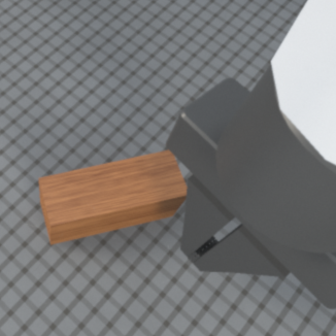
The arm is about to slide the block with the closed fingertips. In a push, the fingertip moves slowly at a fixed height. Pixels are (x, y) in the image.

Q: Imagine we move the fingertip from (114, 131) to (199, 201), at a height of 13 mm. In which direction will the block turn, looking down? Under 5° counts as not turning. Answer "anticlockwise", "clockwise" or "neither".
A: clockwise

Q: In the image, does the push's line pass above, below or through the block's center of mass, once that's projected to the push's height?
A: Above it

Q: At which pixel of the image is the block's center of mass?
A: (109, 198)

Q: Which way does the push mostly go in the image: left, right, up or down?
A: right
